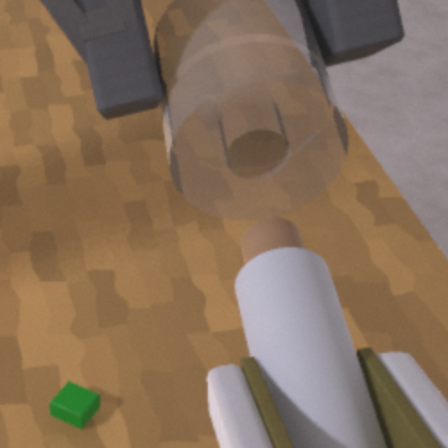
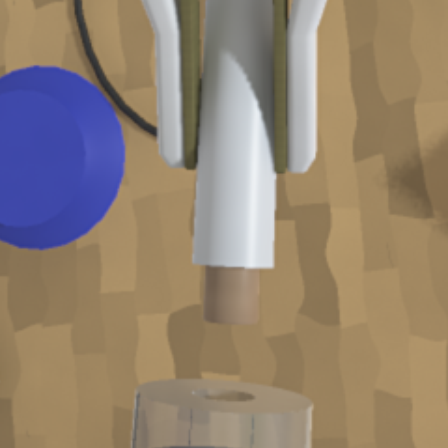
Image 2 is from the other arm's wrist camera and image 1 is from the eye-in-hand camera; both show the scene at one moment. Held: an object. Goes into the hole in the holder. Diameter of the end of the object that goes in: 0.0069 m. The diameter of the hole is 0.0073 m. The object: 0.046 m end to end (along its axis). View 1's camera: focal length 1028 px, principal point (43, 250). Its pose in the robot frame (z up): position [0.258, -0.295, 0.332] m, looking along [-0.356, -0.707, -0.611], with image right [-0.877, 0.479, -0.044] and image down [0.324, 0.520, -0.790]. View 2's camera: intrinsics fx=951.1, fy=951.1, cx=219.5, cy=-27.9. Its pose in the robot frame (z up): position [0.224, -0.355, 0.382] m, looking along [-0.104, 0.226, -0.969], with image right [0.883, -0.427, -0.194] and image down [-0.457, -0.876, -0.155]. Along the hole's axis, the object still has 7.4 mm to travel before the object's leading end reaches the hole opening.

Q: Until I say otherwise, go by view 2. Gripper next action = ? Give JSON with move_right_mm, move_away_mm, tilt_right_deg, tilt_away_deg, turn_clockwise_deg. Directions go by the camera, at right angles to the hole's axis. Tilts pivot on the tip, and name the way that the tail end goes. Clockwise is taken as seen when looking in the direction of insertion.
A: {"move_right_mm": -0.2, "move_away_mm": -6.5, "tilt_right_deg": 2, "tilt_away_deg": -1, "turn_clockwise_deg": 0}
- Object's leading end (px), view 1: (270, 238)
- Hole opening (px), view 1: (257, 154)
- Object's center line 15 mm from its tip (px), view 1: (297, 337)
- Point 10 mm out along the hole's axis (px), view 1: (271, 212)
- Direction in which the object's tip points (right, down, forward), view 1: [-0.03, -0.69, 0.72]
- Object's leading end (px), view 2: (230, 321)
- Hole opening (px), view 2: (223, 394)
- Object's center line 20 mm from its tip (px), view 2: (237, 159)
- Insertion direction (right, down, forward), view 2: [-0.07, 0.97, -0.25]
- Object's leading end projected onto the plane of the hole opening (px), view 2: (226, 385)
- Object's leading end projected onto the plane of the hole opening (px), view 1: (260, 196)
